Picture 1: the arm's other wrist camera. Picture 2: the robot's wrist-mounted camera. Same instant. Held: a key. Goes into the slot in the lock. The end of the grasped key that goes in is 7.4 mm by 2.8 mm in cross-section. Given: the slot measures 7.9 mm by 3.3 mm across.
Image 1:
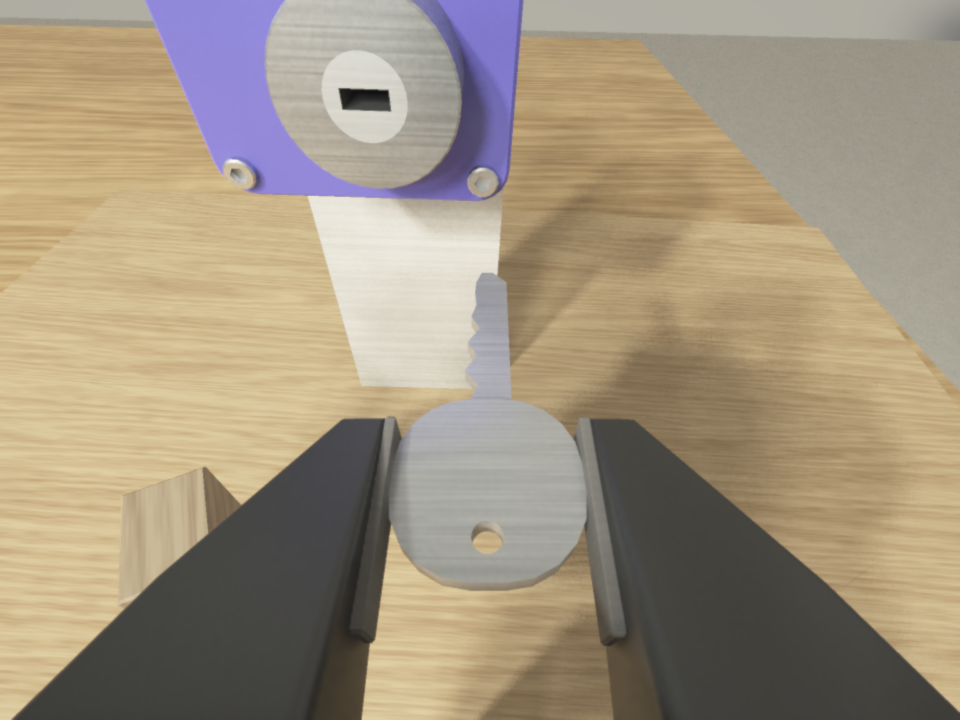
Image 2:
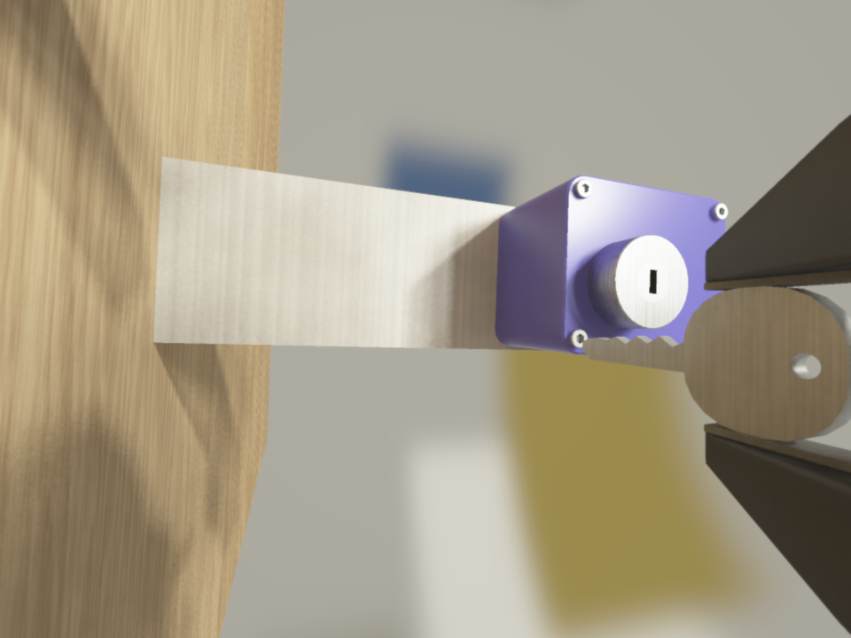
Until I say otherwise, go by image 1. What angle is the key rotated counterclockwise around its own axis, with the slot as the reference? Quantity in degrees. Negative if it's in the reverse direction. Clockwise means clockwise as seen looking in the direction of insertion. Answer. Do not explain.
+2
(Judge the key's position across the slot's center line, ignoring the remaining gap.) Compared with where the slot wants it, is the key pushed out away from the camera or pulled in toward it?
Pushed out
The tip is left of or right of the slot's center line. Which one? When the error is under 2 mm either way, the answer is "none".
right
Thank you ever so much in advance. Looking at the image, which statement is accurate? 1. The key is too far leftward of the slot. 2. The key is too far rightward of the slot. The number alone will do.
2
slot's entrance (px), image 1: [365, 99]
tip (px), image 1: [487, 278]
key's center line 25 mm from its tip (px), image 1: [487, 374]
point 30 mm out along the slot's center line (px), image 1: [319, 198]
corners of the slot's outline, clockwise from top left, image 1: [338, 87], [388, 89], [391, 111], [342, 110]
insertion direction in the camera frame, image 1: [0.01, -0.76, 0.65]
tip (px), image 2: [586, 345]
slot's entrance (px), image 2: [653, 281]
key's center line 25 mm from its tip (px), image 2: [663, 352]
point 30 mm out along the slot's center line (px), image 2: [754, 271]
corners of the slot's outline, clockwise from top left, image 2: [649, 269], [657, 269], [656, 294], [648, 293]
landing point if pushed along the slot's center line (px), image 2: [572, 343]
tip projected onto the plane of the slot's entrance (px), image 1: [487, 259]
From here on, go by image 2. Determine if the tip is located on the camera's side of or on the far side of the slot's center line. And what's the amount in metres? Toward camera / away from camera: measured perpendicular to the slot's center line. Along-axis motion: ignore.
0.0314 m to the camera's side
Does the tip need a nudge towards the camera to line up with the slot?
no
